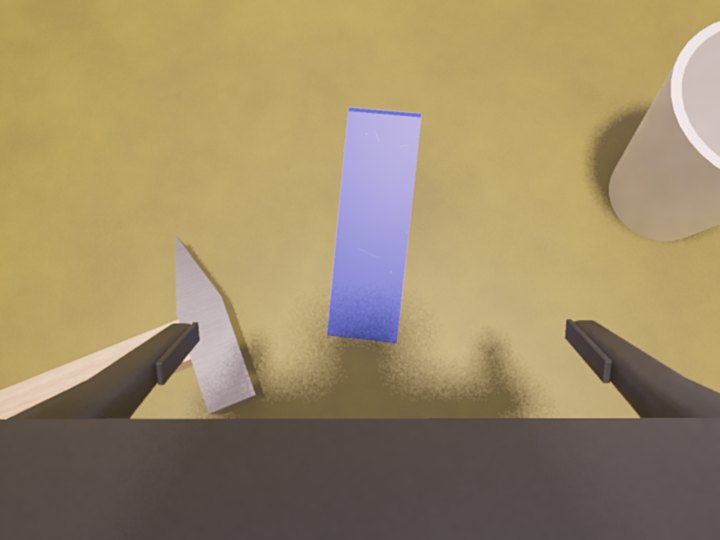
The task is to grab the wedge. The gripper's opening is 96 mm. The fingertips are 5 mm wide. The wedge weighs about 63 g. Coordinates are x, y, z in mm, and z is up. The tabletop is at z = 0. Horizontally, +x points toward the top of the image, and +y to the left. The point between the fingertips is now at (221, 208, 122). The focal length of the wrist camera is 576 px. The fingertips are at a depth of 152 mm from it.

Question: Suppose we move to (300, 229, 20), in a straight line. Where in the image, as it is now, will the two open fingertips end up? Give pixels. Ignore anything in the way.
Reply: (233, 201) and (436, 198)

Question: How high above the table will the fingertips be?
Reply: 20 mm

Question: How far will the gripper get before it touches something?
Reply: All the way

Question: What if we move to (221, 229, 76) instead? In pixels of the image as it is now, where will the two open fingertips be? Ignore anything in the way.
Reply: (180, 352) and (460, 350)

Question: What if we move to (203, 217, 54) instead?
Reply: (228, 410) and (489, 410)

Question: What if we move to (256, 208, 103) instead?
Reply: (226, 231) and (535, 227)

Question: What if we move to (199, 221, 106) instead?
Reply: (166, 419) and (507, 419)

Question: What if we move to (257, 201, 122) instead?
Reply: (234, 204) and (578, 199)
